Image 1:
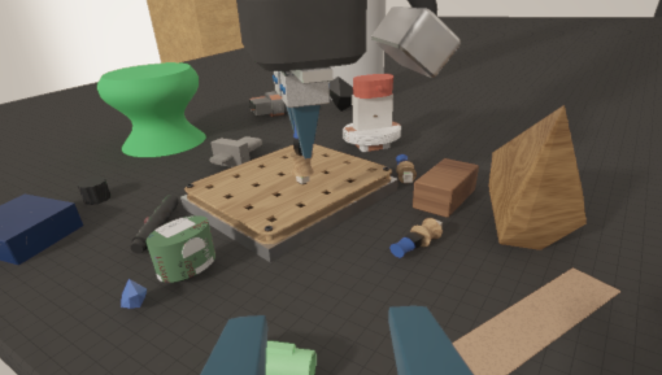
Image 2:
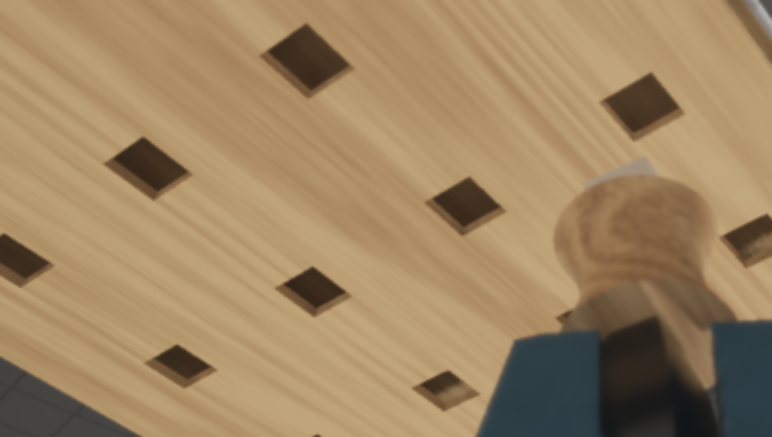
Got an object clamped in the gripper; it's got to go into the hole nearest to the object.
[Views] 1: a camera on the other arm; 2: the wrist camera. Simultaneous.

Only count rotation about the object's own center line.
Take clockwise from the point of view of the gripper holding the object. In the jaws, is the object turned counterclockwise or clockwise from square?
Counterclockwise
